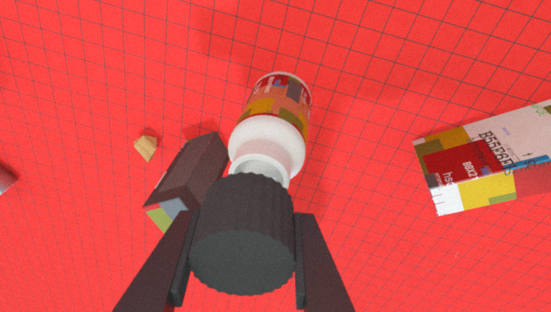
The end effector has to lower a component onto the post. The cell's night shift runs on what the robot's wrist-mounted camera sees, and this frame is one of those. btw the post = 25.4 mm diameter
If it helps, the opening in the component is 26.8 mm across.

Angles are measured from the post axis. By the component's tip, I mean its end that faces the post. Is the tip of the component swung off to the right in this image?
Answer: No.

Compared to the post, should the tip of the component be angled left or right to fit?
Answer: Right.

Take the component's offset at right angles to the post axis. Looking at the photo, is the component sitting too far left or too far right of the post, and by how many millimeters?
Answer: Too far left, 0.7 mm

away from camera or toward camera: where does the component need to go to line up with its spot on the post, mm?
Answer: away from camera, 3.2 mm
